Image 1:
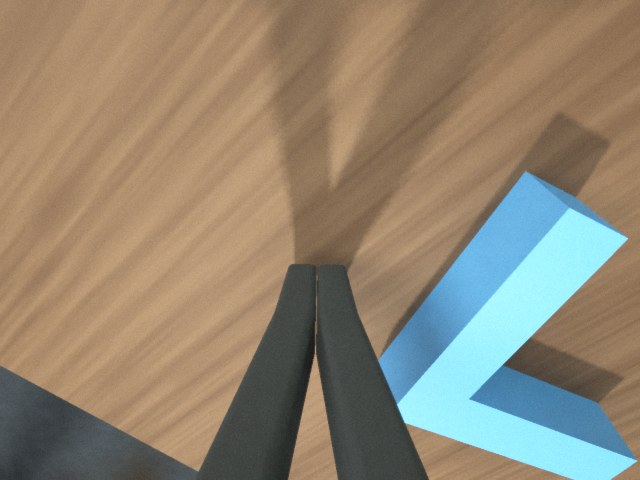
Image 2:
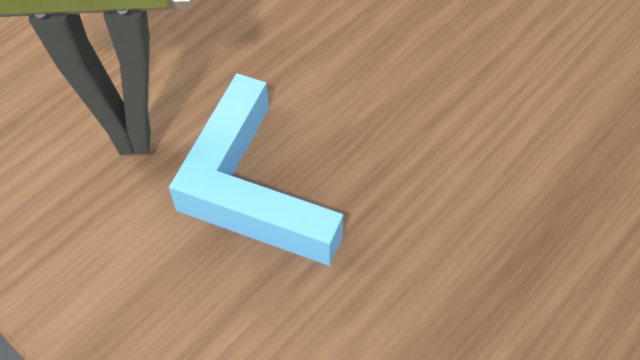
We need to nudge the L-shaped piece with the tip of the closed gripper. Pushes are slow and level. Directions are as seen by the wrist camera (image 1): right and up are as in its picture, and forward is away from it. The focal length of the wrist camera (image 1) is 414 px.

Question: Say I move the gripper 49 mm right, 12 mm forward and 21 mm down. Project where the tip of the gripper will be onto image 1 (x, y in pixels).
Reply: (472, 350)

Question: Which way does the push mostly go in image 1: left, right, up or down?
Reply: right

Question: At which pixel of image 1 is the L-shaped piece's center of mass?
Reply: (500, 365)

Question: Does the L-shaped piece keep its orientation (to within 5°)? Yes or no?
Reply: Yes

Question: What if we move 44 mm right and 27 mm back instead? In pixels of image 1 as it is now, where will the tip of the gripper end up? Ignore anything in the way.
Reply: (517, 302)

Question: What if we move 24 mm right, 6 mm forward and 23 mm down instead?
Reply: (396, 363)
